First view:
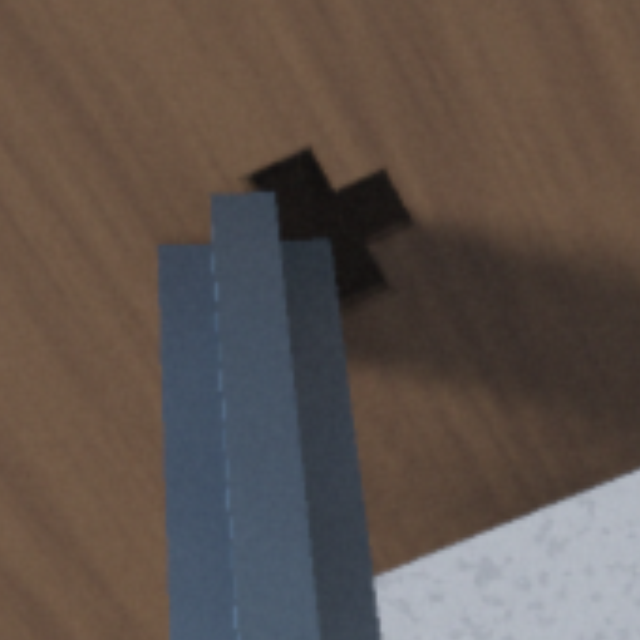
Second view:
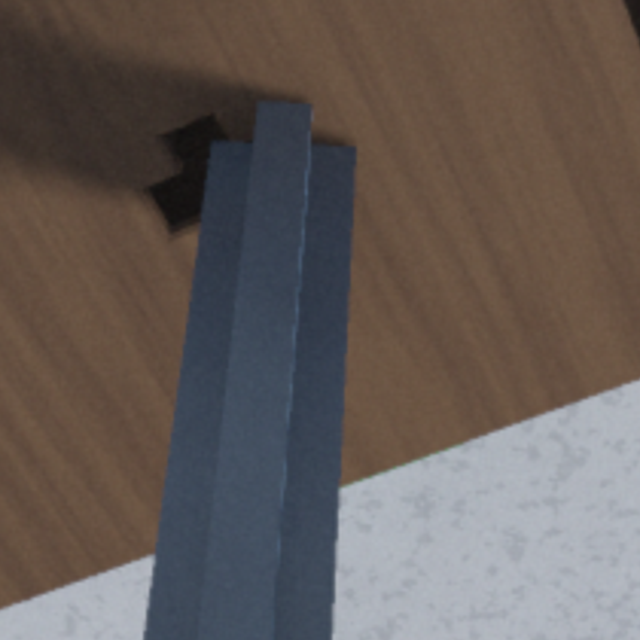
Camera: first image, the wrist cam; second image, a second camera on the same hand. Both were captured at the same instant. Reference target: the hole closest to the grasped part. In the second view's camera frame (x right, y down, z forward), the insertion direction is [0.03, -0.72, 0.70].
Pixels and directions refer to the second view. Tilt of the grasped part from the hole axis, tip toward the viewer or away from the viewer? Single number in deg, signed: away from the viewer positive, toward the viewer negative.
-1
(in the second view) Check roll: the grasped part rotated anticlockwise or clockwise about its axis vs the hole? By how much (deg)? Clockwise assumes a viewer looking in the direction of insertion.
26° clockwise
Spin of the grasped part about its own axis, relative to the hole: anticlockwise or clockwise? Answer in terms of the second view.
clockwise
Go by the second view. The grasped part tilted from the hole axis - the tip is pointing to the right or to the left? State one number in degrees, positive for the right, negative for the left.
2
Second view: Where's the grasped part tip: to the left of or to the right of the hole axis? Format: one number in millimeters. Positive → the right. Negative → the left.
4.9
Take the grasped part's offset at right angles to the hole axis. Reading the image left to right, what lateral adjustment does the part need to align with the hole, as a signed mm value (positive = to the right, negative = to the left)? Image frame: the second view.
-4.9 mm
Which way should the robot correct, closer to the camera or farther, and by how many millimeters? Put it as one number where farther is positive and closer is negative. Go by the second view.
+2.3 mm
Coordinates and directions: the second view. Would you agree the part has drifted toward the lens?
Yes
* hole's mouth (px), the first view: (319, 237)
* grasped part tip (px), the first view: (244, 270)
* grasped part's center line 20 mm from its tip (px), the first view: (258, 443)
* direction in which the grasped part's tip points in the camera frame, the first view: [-0.07, -0.68, 0.73]
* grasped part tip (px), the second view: (283, 167)
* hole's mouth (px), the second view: (220, 187)
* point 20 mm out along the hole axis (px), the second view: (212, 334)
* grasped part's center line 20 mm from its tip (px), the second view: (269, 318)
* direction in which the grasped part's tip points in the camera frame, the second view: [0.07, -0.73, 0.68]
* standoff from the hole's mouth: 0.4 mm
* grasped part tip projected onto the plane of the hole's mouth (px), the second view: (283, 164)
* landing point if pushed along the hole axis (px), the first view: (244, 267)
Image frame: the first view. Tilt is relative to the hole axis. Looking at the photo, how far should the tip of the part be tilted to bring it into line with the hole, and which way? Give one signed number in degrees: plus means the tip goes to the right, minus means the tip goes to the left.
2°
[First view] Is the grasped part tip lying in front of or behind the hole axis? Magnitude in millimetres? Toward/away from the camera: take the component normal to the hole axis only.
2.2 mm behind
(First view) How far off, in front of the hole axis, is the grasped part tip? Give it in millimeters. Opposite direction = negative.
-2.2
